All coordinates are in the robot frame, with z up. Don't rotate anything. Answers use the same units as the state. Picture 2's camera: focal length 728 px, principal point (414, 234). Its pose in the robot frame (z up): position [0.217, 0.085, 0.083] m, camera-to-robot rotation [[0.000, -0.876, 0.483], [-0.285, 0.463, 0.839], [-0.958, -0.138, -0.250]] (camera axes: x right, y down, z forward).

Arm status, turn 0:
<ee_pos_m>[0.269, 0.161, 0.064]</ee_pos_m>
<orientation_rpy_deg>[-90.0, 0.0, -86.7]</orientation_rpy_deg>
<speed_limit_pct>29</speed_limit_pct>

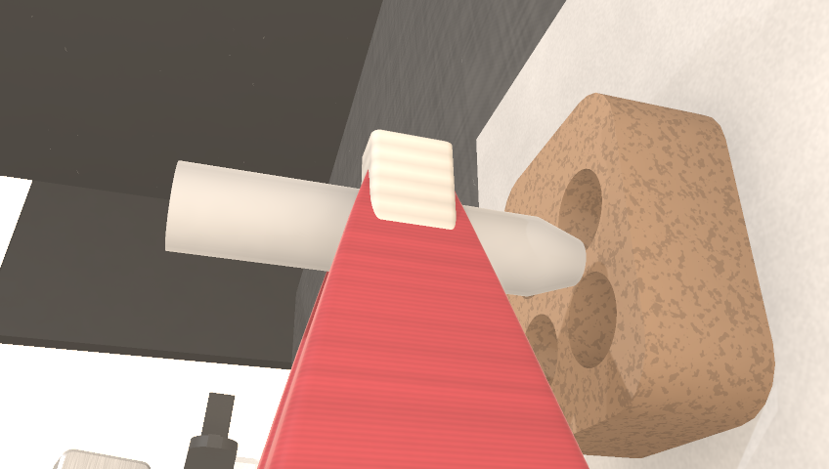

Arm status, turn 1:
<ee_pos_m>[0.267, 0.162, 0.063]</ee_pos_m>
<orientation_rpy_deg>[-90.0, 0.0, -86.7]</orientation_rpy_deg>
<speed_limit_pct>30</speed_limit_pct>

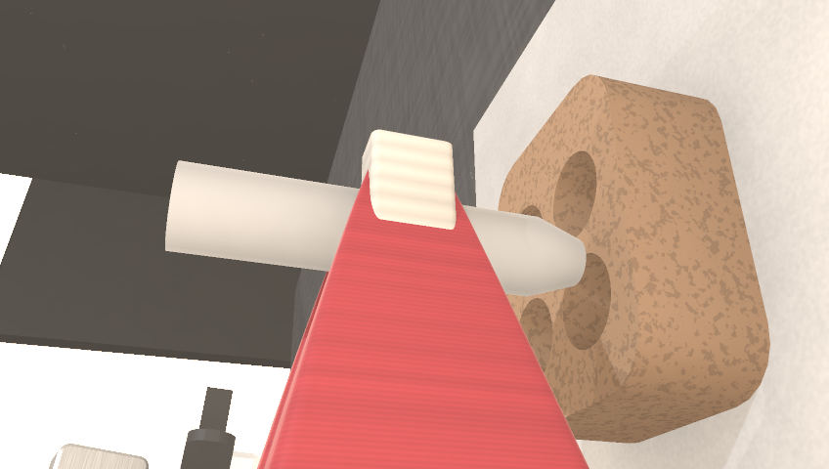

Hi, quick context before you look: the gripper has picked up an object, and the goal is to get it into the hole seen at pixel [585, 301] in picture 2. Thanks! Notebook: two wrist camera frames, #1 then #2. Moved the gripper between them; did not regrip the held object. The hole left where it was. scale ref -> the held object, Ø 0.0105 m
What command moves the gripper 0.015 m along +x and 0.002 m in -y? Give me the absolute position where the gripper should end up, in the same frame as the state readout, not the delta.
[0.282, 0.160, 0.063]

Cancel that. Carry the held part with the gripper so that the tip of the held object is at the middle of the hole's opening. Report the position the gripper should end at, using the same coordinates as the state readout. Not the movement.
[0.263, 0.165, 0.060]

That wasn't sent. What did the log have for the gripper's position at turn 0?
[0.269, 0.161, 0.064]
